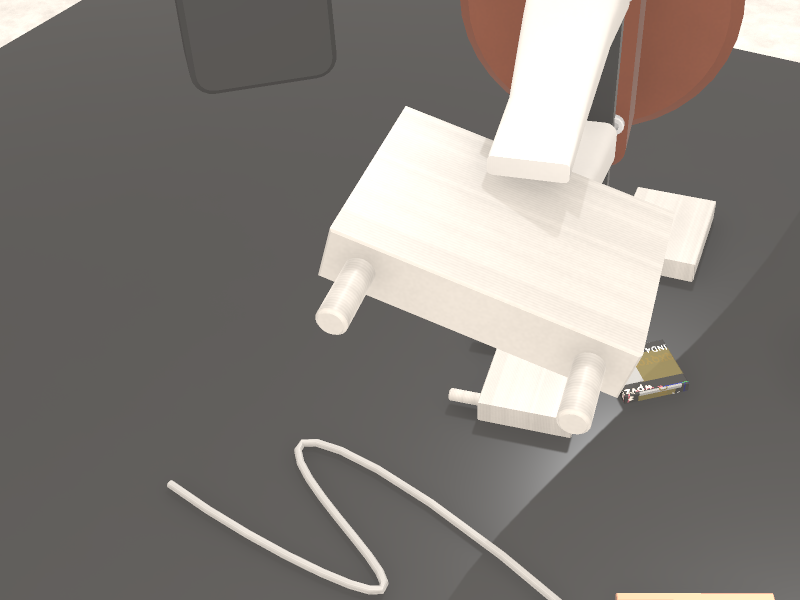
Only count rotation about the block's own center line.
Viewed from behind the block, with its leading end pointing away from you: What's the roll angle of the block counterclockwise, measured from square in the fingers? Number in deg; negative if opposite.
17
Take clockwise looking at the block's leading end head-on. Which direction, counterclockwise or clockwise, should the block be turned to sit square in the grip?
counterclockwise
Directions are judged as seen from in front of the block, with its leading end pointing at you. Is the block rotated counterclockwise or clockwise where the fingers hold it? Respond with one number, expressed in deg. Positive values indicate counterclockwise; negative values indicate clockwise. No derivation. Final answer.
-17
